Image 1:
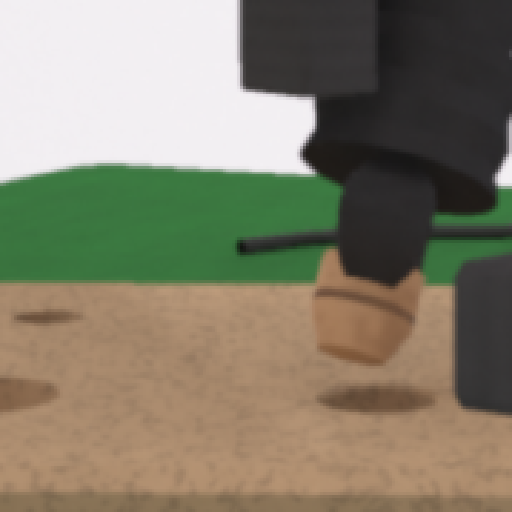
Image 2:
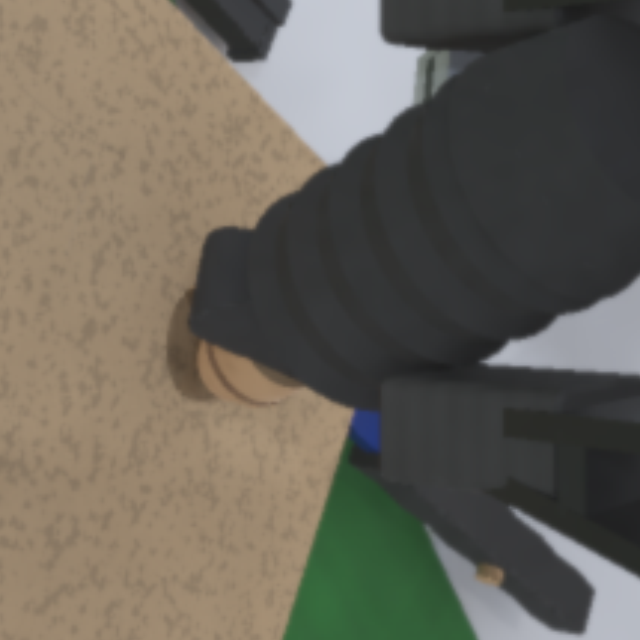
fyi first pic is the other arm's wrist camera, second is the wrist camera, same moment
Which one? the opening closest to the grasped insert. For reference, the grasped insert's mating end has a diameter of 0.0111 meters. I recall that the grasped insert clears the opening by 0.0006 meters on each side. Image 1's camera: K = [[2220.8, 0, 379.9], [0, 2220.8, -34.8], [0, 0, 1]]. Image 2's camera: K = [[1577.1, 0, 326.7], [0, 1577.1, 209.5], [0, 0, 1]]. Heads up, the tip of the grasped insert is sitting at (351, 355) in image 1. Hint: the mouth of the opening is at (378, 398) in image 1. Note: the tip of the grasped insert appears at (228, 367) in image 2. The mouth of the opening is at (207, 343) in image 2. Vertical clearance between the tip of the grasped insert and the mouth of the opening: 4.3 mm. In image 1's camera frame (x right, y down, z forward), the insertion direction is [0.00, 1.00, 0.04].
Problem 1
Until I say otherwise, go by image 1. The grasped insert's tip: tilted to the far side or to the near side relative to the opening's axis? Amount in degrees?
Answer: 23 degrees to the near side
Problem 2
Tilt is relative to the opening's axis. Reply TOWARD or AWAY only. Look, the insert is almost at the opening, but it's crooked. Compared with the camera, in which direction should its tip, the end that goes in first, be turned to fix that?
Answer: AWAY
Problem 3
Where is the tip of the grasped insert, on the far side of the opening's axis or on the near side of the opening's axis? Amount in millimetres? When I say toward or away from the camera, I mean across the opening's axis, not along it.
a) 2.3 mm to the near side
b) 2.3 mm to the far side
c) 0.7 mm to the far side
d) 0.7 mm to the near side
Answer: c
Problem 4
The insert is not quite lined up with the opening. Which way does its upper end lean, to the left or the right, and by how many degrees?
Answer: To the right, 15°
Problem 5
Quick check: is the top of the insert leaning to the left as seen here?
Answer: No.
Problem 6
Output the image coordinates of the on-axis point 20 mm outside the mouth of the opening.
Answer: (378, 208)
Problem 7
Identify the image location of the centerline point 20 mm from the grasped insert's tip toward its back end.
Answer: (398, 177)
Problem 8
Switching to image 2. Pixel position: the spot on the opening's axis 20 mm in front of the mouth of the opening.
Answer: (365, 353)
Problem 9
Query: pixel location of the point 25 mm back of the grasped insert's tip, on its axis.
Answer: (380, 276)
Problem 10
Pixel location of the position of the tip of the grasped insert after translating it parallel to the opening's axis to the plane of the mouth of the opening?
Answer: (195, 365)
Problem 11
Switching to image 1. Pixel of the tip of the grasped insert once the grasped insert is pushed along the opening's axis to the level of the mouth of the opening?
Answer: (351, 396)
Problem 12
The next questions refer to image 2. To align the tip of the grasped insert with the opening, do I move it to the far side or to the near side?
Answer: Far side
